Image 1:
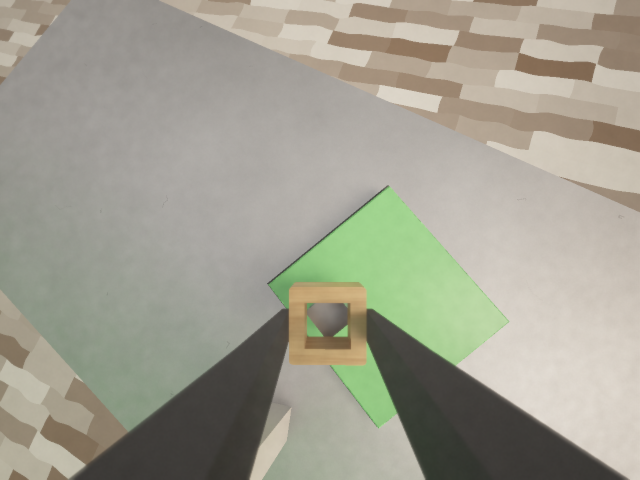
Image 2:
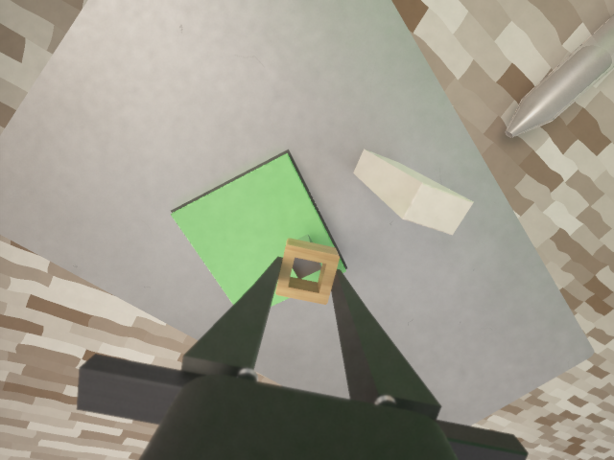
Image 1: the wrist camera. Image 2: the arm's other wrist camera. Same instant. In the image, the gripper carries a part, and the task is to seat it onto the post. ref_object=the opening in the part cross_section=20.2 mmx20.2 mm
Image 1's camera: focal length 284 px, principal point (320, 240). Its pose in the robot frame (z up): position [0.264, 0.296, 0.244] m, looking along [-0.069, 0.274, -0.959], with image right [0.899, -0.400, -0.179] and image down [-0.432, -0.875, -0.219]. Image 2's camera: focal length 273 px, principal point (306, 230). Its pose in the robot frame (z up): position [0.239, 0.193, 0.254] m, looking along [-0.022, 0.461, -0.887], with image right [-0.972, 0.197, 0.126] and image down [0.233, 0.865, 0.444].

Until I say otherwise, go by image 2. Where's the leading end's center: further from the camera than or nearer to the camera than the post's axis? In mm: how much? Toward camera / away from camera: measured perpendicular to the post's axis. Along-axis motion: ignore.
Further, 0.4 mm
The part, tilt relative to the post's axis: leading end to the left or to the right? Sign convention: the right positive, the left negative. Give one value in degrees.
2
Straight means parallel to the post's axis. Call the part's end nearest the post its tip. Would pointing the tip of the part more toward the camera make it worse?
No
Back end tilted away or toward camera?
toward
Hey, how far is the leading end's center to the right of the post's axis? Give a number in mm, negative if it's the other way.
1.2
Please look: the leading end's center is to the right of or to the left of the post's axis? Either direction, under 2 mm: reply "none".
none
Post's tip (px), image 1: (330, 315)
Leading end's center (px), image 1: (327, 316)
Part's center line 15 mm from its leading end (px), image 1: (327, 324)
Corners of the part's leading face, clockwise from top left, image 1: (293, 281), (361, 282), (361, 350), (293, 350)
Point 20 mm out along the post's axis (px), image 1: (327, 322)
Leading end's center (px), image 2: (306, 265)
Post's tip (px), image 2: (304, 264)
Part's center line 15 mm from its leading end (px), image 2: (307, 274)
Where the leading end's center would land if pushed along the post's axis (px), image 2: (306, 264)
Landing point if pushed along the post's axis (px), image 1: (327, 315)
